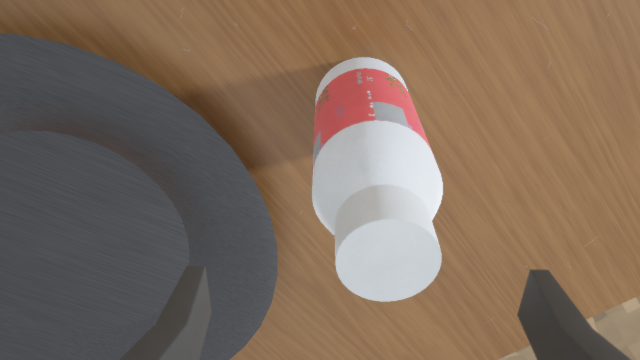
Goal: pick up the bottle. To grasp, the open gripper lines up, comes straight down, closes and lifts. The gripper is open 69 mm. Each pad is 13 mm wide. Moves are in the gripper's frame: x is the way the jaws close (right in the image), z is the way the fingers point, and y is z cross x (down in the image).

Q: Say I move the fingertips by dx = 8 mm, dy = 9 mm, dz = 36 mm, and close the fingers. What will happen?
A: It's held firmly, and lifts cleanly.

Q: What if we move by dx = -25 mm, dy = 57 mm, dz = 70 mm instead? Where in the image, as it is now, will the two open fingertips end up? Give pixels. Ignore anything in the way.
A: (194, 275) and (369, 277)

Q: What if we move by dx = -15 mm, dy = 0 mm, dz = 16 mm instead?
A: (159, 244) and (439, 247)

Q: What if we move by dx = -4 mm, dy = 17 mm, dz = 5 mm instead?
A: (203, 327) and (484, 330)

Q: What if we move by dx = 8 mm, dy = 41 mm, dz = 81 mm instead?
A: (280, 224) and (453, 226)
